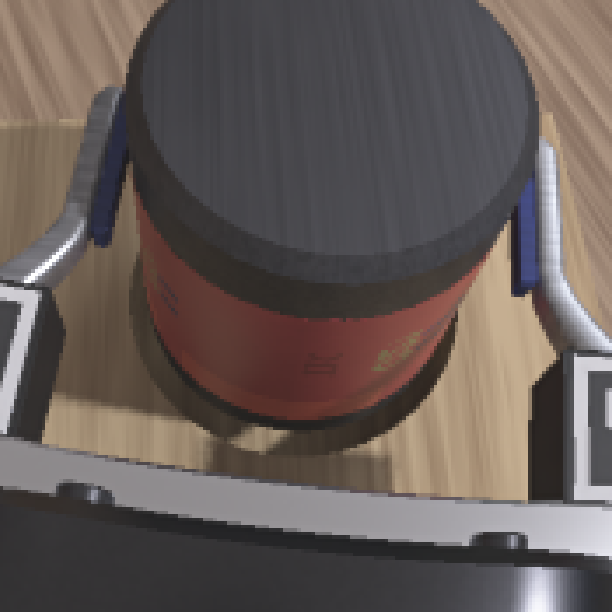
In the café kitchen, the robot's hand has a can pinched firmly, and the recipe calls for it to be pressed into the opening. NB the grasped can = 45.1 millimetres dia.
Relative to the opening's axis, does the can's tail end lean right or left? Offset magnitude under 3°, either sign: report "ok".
ok
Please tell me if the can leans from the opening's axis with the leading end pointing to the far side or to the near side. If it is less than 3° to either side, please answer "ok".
ok
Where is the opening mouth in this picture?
(295, 296)
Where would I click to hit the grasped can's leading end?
(295, 294)
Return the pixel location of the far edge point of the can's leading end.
(318, 184)
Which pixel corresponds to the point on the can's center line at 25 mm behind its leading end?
(311, 216)
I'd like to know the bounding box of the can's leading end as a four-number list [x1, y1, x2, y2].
[163, 182, 426, 421]
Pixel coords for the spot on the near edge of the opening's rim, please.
(262, 452)
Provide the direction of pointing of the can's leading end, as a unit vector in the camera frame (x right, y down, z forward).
[-0.01, 0.60, 0.80]
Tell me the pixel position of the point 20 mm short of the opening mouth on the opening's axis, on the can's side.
(307, 236)
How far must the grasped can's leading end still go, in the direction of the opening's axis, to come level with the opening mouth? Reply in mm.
0.2 mm
